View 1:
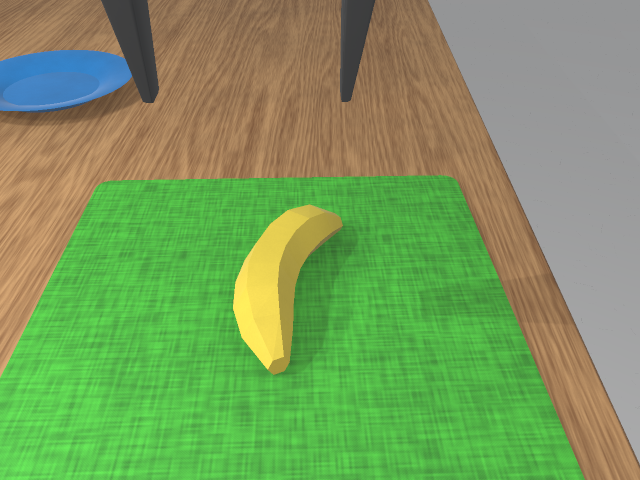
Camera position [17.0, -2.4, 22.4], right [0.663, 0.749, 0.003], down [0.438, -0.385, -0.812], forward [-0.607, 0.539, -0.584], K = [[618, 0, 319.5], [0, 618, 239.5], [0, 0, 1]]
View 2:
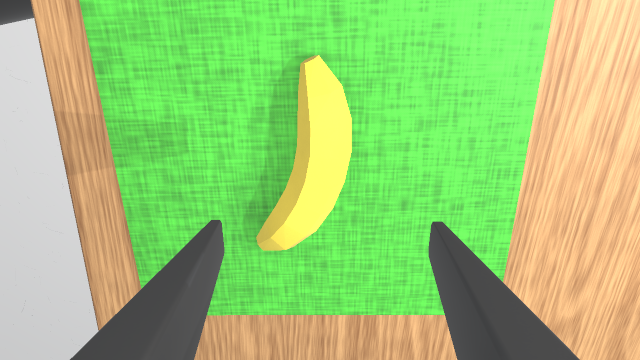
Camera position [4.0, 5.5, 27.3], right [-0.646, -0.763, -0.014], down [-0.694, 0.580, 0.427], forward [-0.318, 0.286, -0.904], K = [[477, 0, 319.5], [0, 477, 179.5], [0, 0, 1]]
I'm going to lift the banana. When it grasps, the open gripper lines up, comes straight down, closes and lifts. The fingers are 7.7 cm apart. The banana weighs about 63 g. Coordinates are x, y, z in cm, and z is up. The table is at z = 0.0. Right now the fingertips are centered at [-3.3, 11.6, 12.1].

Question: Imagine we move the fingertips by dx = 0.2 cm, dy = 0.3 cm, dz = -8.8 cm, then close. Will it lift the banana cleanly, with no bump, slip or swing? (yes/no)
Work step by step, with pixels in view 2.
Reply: Open fingertips: [248, 150] and [391, 151]
Their height above the table: 3.4 cm
Way in: clear.
Between the pads: nothing. They close 0.6 cm short of it.
Answer: no

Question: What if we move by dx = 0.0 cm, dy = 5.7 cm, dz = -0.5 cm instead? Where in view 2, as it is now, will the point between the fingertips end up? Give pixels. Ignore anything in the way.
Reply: [220, 306]

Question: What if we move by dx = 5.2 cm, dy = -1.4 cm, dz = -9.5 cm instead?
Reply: [282, 55]

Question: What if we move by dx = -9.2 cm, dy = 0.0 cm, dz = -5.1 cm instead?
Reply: [437, 299]

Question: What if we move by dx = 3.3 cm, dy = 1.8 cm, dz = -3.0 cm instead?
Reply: [243, 169]
